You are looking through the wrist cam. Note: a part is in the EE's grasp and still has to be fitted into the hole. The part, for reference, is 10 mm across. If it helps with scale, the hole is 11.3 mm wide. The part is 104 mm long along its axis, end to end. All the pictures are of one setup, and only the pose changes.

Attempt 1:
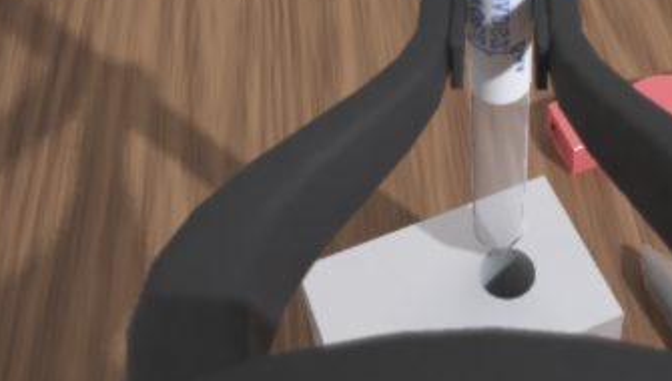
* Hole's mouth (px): (506,273)
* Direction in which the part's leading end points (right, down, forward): [0.01, 0.74, 0.68]

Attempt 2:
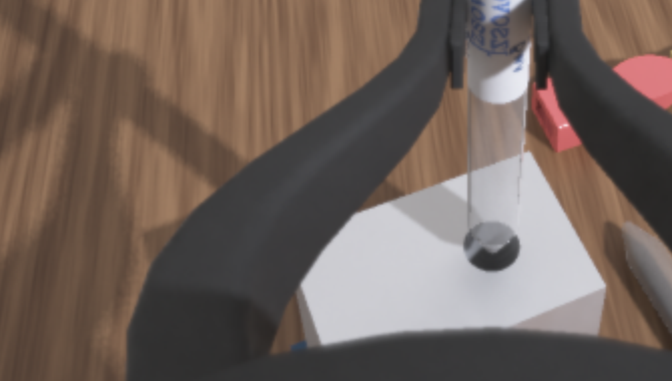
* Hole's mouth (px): (491,246)
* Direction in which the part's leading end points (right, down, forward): [0.00, 0.73, 0.69]

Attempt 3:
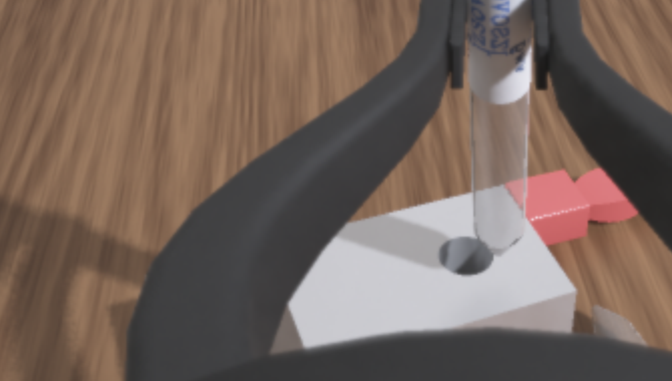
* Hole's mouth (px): (465,255)
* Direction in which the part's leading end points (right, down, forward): [0.01, 0.74, 0.68]

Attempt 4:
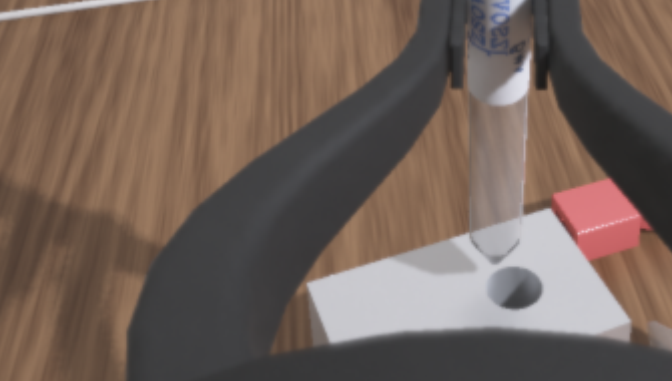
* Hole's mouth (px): (514,287)
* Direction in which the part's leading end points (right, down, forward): [0.00, 0.75, 0.66]

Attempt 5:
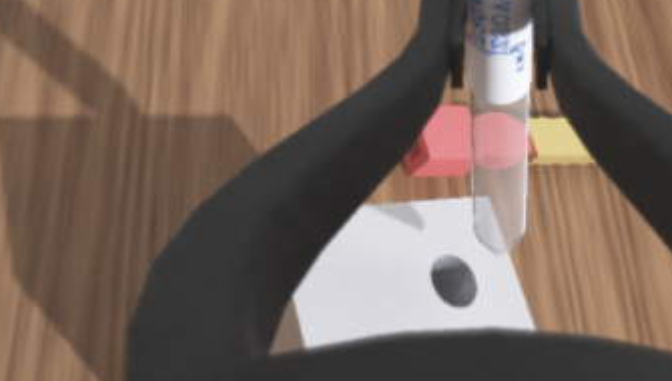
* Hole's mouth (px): (454,280)
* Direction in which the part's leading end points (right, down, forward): [0.01, 0.74, 0.68]

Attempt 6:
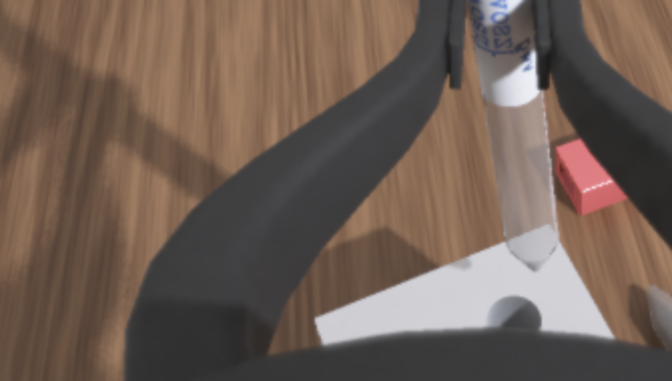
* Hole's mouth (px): (514,320)
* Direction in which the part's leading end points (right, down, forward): [0.11, 0.77, 0.63]

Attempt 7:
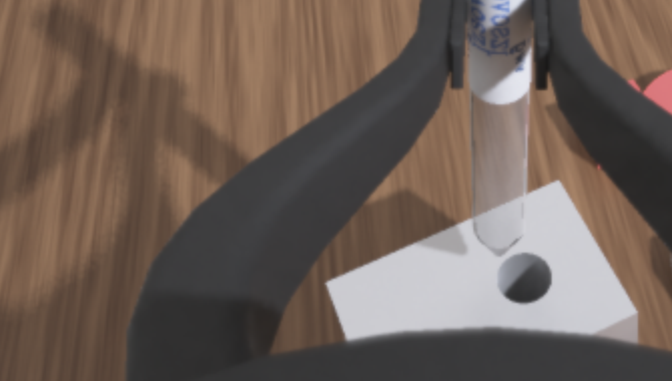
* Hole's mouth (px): (524,277)
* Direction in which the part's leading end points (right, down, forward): [0.01, 0.74, 0.68]

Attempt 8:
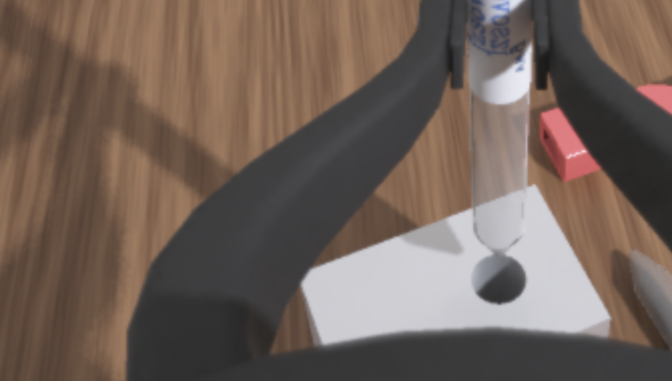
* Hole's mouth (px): (498,278)
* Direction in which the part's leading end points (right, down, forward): [0.01, 0.74, 0.68]
